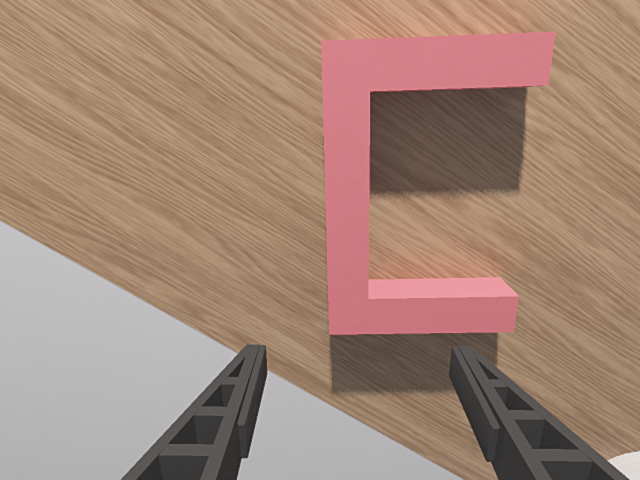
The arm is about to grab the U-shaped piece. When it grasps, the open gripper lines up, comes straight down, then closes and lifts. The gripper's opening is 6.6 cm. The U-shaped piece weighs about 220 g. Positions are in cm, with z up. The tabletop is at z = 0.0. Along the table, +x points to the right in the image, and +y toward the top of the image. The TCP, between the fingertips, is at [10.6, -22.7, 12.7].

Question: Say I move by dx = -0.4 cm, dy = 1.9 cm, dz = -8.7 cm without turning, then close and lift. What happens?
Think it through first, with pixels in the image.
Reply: Open fingertips: [282, 235] and [402, 235]
Their height above the table: 4.0 cm
Way in: clear.
Between the pads: nothing. They close 1.1 cm short of it.
Answer: The fingers miss it, and close on air.

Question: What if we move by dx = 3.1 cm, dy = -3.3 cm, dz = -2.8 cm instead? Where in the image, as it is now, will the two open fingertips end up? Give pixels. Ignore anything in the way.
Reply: [348, 384] and [494, 386]

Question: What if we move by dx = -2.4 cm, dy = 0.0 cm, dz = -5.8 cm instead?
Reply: [236, 289] and [368, 290]

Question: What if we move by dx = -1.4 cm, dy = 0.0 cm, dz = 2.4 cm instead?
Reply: [210, 404] and [426, 407]

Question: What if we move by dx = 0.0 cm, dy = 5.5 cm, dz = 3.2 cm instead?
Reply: [238, 244] and [510, 244]
